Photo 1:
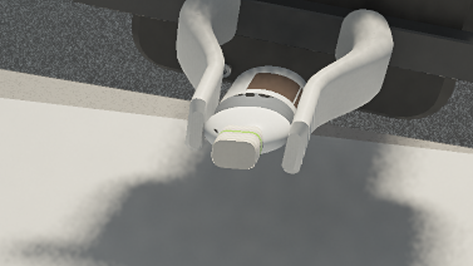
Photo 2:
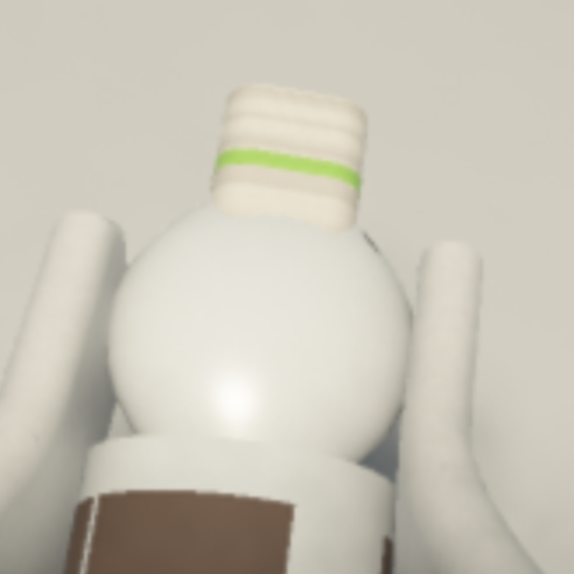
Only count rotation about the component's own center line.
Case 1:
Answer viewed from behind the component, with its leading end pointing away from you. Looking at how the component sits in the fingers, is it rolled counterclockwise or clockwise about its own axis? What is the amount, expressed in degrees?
9° clockwise
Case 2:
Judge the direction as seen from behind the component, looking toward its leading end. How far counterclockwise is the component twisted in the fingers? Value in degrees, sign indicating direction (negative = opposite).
-9
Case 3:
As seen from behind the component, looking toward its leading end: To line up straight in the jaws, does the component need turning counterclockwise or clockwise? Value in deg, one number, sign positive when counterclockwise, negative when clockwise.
9
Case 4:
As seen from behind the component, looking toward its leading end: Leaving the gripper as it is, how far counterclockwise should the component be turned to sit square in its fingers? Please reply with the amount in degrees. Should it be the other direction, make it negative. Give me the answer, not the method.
9
